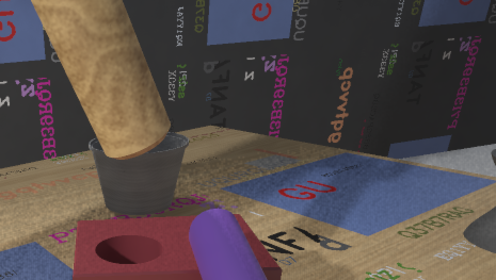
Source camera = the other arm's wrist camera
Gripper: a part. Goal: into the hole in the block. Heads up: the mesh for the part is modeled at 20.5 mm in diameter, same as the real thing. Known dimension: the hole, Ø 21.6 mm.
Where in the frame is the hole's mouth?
(128, 248)

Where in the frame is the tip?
(139, 143)

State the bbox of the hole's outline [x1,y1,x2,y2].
[95, 235, 163, 264]

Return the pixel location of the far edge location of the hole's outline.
(129, 235)

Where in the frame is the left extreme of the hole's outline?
(95, 249)

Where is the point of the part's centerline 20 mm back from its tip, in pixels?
(111, 80)

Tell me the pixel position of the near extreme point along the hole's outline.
(128, 264)

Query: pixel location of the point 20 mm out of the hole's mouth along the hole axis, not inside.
(128, 189)

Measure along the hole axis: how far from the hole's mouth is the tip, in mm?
32.8 mm

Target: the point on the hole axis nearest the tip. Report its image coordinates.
(127, 146)

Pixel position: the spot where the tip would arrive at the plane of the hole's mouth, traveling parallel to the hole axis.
(139, 244)

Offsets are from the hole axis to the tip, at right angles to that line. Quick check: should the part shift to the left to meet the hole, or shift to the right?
It should shift to the left.

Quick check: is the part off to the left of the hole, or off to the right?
It's off to the right.

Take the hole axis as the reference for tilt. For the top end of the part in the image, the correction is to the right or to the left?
right

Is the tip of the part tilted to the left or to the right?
The tip is tilted to the right.

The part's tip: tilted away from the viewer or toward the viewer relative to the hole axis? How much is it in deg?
8.8° away

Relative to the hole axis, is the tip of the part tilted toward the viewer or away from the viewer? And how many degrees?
8.8° away

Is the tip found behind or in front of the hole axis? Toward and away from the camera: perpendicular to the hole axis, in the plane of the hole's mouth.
behind

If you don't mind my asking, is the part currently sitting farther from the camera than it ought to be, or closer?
farther
